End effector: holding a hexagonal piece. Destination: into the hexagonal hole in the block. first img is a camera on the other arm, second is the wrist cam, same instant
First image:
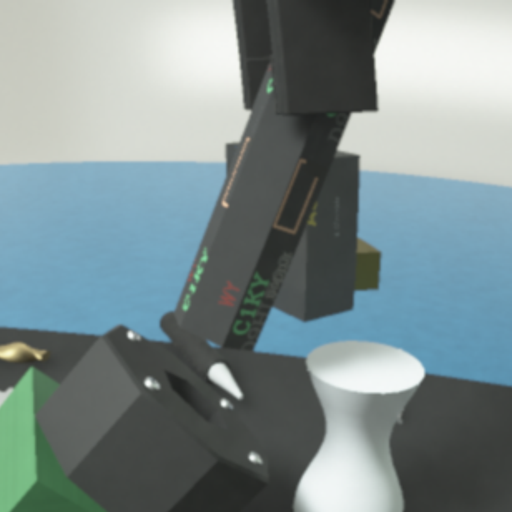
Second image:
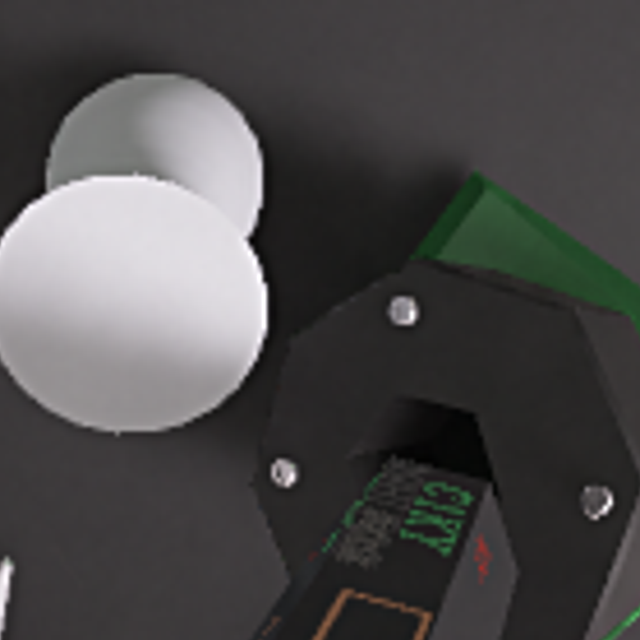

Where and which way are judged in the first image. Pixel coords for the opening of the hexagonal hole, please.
[196, 399]

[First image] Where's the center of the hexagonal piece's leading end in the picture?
[212, 331]

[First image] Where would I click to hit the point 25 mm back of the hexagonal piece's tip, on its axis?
[246, 248]

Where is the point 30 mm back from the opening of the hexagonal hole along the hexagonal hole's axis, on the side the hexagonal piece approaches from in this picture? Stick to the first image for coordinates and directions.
[265, 323]

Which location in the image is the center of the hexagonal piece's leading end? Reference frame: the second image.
[424, 546]

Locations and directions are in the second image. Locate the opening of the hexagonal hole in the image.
[421, 477]

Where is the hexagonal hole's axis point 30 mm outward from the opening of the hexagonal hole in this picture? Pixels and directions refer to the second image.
[313, 504]

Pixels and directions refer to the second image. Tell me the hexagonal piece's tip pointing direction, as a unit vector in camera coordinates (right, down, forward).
[0.37, -0.38, 0.85]

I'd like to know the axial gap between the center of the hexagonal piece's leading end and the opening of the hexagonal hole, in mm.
18.9

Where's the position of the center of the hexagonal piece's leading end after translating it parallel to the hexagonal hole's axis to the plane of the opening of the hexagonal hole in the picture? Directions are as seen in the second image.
[481, 524]

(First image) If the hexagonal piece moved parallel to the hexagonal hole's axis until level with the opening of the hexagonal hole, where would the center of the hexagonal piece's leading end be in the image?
[168, 381]

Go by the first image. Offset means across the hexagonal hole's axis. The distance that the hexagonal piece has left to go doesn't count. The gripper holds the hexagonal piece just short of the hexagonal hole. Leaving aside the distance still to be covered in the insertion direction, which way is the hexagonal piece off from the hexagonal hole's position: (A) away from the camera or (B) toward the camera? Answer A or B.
B

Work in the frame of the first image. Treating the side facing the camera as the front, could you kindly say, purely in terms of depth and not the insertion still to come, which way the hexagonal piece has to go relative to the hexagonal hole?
Toward the back

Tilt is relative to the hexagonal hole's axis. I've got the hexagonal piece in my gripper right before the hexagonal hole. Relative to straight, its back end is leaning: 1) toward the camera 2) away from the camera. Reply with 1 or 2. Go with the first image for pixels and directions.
1

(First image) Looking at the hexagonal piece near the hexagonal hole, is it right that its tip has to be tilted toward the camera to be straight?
Yes

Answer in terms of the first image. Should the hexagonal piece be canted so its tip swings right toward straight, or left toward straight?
Left

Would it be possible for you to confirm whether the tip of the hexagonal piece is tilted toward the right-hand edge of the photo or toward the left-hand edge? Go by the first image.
It is tilted toward the right-hand edge.

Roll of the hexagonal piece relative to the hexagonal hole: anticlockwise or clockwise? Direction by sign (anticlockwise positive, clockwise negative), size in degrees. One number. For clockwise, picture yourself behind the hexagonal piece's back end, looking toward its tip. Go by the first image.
-4

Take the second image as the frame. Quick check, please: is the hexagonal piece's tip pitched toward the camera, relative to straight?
No

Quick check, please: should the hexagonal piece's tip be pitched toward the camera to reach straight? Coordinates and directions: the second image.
Yes
